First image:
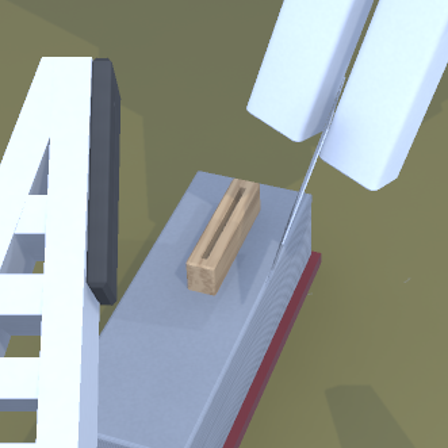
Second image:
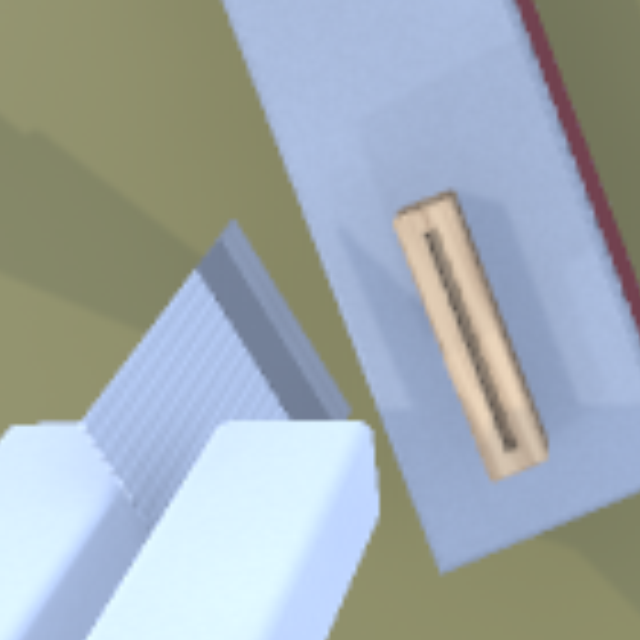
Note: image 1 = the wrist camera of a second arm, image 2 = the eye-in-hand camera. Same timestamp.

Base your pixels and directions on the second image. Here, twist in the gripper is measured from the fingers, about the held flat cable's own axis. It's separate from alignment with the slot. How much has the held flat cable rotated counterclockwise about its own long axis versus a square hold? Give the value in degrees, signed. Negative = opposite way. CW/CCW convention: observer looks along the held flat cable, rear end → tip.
24

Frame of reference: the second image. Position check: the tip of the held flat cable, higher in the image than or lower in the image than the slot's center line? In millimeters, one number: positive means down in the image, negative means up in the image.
-3

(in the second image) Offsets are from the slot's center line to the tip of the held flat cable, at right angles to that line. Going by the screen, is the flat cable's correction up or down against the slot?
The correction is down on the screen.
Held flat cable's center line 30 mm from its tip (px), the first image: (327, 124)

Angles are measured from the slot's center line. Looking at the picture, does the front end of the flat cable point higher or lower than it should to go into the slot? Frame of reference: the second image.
higher

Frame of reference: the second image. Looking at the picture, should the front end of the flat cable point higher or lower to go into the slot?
lower
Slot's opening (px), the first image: (224, 220)
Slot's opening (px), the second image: (471, 341)
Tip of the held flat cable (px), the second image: (292, 317)
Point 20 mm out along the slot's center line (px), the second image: (464, 391)
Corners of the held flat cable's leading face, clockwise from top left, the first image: (285, 226), (287, 227), (267, 285), (265, 285)

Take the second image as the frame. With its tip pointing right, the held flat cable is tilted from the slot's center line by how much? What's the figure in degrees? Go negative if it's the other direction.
10
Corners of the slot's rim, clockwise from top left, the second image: (424, 234), (435, 230), (517, 447), (506, 452)
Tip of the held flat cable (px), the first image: (276, 255)

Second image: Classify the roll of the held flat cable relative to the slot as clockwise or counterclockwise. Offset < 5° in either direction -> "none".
Counterclockwise

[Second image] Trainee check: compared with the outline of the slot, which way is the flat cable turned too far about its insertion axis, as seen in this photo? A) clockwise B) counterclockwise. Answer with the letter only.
B
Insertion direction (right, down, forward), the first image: [0.04, 0.77, 0.63]

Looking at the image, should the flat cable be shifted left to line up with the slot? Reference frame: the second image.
No
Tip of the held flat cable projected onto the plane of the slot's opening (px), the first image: (276, 265)
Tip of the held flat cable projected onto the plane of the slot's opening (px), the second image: (295, 311)

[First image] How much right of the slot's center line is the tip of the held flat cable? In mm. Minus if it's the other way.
10

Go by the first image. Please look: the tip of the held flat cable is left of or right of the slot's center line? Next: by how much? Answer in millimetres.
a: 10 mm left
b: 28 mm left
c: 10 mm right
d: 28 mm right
c
